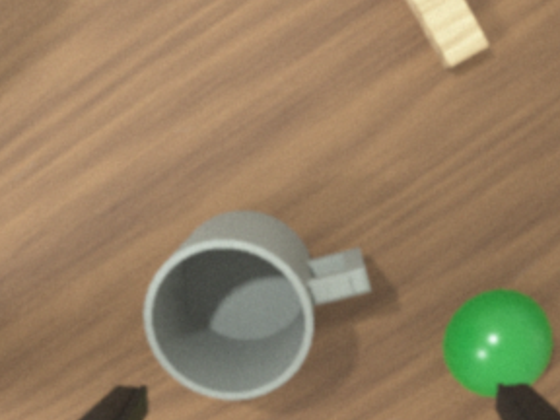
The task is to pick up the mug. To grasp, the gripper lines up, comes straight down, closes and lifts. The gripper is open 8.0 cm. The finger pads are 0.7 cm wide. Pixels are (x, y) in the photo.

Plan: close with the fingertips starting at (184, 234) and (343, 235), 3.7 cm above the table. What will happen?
It slips out as the fingers close.
